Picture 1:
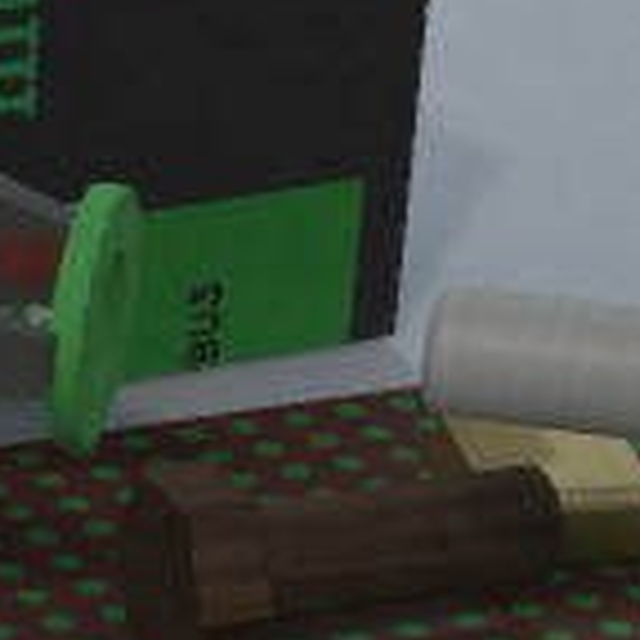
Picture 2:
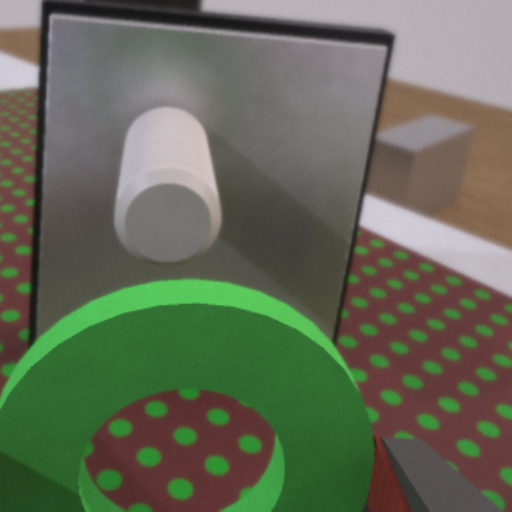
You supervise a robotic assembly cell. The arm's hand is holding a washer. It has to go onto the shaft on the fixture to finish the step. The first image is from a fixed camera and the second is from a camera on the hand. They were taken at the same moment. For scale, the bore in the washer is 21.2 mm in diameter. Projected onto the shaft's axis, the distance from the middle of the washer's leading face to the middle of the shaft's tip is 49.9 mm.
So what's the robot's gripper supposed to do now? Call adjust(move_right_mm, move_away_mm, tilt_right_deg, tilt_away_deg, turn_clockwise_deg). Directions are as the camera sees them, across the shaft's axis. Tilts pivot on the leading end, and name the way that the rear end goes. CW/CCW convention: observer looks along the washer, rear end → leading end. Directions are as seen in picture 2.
adjust(-0.7, -2.0, -2, 2, 0)
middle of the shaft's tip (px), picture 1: (432, 346)
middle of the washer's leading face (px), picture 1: (108, 319)
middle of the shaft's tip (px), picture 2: (168, 223)
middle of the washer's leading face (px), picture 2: (180, 443)
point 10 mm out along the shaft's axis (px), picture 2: (168, 250)
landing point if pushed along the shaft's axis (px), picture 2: (172, 233)
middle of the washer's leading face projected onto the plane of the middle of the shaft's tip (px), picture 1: (429, 361)
